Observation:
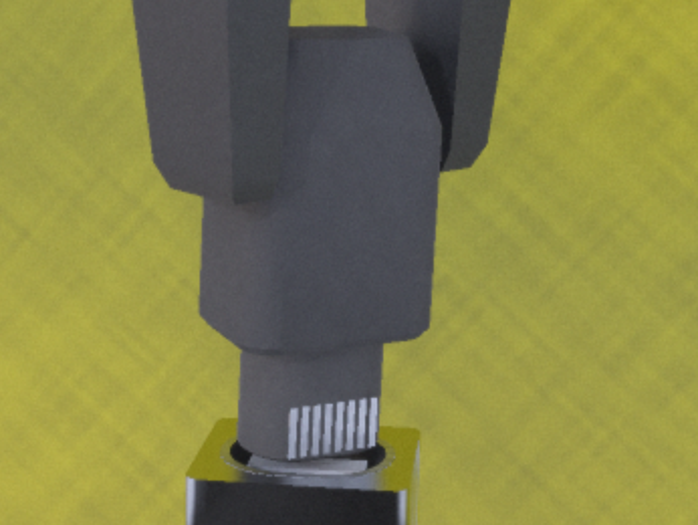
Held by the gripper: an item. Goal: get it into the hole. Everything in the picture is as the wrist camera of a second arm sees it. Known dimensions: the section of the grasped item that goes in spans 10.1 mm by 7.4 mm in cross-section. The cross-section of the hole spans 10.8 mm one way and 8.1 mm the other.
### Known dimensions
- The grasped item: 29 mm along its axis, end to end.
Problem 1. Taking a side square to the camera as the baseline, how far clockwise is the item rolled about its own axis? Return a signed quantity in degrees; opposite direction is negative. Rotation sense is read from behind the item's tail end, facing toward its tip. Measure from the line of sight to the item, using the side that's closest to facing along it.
-27
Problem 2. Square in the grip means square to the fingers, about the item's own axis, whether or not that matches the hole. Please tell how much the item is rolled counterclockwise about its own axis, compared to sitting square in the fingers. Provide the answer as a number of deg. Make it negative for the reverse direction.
-15
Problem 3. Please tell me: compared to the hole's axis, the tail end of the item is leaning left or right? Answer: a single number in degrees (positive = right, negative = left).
+2
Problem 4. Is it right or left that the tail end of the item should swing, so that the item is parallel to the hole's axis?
Left
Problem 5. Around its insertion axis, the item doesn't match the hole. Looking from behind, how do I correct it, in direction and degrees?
Clockwise by 34°
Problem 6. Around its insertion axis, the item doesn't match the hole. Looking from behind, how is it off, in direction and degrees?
Counter-clockwise by 34°
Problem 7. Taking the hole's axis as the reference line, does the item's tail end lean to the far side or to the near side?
Near side
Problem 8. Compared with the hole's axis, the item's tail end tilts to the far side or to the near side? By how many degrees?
2° to the near side
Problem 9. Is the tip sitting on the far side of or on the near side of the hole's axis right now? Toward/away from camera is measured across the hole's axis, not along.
Far side
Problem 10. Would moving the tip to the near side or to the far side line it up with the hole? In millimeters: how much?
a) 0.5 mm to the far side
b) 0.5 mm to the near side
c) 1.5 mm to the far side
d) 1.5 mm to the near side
d
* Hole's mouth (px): [307, 452]
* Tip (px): [307, 439]
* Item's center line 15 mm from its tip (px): [318, 230]
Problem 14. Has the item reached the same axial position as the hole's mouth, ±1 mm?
Yes
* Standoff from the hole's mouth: 0.3 mm
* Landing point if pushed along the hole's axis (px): [307, 444]
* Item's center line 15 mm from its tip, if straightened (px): [312, 229]
